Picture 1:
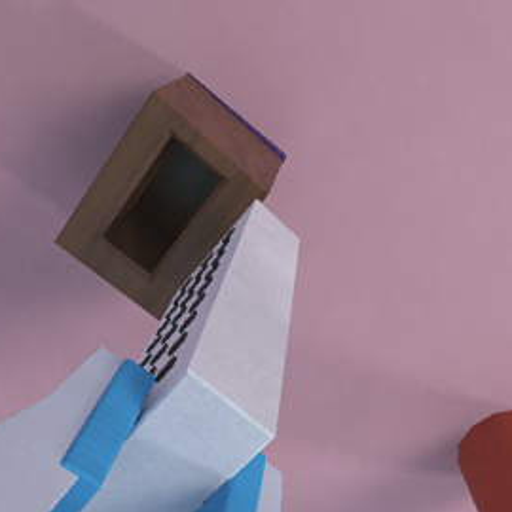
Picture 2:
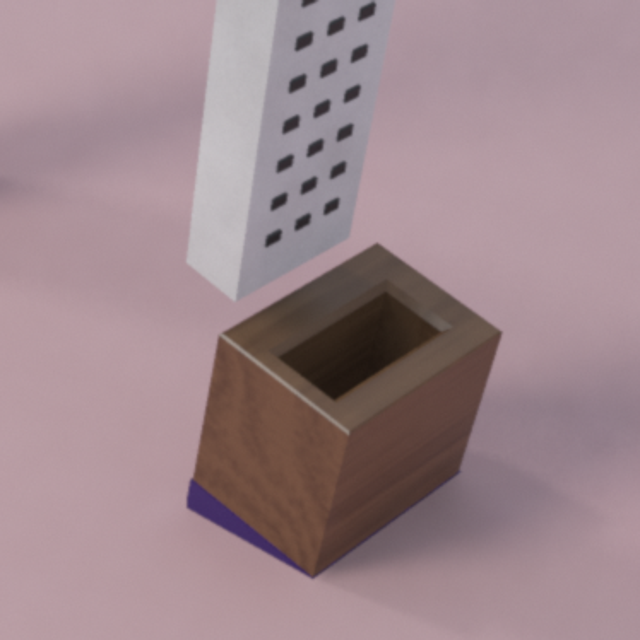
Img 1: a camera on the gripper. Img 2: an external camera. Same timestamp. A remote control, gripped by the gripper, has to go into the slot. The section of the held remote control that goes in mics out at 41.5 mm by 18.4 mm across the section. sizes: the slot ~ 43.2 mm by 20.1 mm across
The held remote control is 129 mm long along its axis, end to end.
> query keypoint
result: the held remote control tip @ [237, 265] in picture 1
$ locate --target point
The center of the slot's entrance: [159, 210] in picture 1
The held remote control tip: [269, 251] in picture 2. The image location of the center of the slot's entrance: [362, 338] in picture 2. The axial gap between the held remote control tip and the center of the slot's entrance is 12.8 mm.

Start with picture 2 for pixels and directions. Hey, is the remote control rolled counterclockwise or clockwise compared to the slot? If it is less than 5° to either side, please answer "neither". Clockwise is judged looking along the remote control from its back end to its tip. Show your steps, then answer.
Across its tip, its midline runs from [246, 233] to [291, 269]
Matched to the slot, that would run from [245, 234] to [292, 269]
So it's rolled about 2° clockwise
Answer: neither
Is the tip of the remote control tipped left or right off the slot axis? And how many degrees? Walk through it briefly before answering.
Tip at [269, 251]
50 mm back along its center line: [292, 98]
If it were straight, that would be at [299, 95]
The difference has a component of 5.7 px left
At about 4.13 px/mm, that's 5.7 / 4.13 = 1.4 mm
Its back end leans asin(1.4 / 50) = 2° that way, so its tip points right
Answer: right, 2°
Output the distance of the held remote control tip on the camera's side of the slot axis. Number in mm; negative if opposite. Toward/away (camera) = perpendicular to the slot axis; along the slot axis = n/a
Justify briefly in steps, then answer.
Picture 2: tip at [269, 251], slot at [362, 338]
Picture 1: tip at [237, 265], slot at [159, 210]
Let g be the gap along the axis, d the offset away from picture 2's camera, and s the offset to the right in picture 2
s ≈ -28.7 mm
In picture 2 it looks 16.2 mm out along the axis: 0.75 g + 0.66 d + 0.02 s = 16.2
In picture 1 it looks 29.1 mm across the axis (right is positive): 0.64 d - 0.77 s = 29.1
Solving: g = 12.7 mm, d = 10.9 mm
Answer: -10.9
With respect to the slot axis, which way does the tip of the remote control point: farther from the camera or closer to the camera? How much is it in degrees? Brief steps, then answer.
Tip at [269, 251]
50 mm back along its center line: [292, 98]
If it were straight, that would be at [299, 95]
The difference has a component of 4.4 px closer to the camera
At about 2.37 px/mm, that's 4.4 / 2.37 = 1.9 mm
Its back end leans asin(1.9 / 50) = 2° that way, so its tip points farther from the camera
Answer: farther, 2°
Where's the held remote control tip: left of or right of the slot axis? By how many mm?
left, 28.7 mm
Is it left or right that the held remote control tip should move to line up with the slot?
right
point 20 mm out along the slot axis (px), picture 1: [144, 226]
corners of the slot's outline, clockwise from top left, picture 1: [169, 136], [221, 181], [149, 276], [100, 238]
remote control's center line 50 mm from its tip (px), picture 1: [217, 319]
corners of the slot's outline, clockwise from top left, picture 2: [278, 351], [387, 285], [443, 326], [335, 395]
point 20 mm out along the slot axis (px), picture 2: [376, 281]
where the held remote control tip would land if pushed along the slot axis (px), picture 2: [261, 288]
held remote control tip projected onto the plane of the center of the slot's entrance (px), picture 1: [242, 253]
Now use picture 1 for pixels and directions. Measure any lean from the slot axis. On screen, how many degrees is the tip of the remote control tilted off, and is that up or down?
2°, down
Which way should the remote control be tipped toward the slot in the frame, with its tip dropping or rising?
rising
